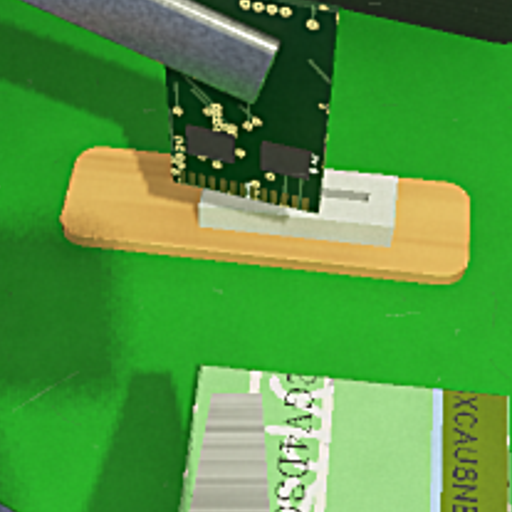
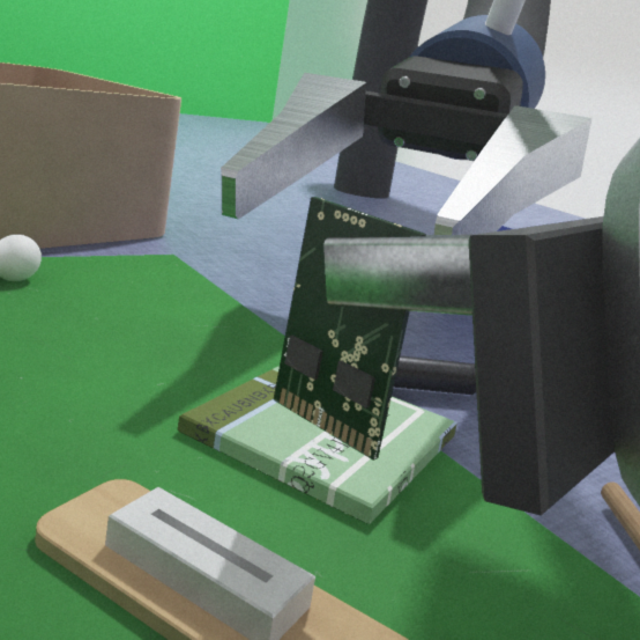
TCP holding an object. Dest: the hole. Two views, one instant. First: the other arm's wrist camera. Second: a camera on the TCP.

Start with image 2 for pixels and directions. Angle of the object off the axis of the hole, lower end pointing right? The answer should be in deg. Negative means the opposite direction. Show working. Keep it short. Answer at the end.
Lower end at [322, 428]
30 mm back along its center line: [349, 293]
If it were straight, that would be at [345, 293]
The difference has a component of 4.2 px right
At about 4.87 px/mm, that's 4.2 / 4.87 = 0.9 mm
Its back end leans asin(0.9 / 30) = 2° that way, so its lower end points left
So: -2
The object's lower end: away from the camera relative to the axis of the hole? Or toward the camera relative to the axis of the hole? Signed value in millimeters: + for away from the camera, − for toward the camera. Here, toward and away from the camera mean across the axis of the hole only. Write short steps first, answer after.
Image 2: lower end at [322, 428], hole at [209, 543]
Image 1: lower end at [245, 195], hole at [299, 190]
Let g be the gap along the axis, d the offset away from image 2's camera, and s the offset to the right in image 2
s ≈ 19.3 mm
In image 2 it looks 23.8 mm out along the axis: 0.81 g + 0.59 d - 0.04 s = 23.8
In image 1 it looks -1.9 mm out along the axis: 0.68 g - 0.64 d - 0.36 s = -1.9
Solving: g = 20.3 mm, d = 13.7 mm
So: 13.7
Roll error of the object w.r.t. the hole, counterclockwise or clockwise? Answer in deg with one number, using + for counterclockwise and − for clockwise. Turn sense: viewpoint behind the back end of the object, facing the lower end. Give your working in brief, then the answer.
Across its lower end, its midline runs from [275, 399] to [375, 460]
Matched to the hole, that would run from [268, 402] to [382, 456]
So it's rolled about 10° clockwise
So: -10
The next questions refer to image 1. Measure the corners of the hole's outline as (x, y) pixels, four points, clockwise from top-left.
[231, 178], [369, 192], [368, 201], [230, 187]
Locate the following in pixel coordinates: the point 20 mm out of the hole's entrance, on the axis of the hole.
[306, 120]
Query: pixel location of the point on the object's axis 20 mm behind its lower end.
[246, 118]
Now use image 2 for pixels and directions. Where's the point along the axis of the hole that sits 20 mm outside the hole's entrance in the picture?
[222, 450]
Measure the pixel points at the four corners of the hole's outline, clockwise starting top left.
[150, 513], [158, 508], [273, 575], [265, 583]
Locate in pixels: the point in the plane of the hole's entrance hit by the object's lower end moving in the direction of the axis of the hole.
[308, 516]
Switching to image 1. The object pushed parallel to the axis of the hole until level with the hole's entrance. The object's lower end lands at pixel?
[242, 264]
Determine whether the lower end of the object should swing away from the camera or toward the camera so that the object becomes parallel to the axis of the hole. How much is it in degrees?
1 degree toward
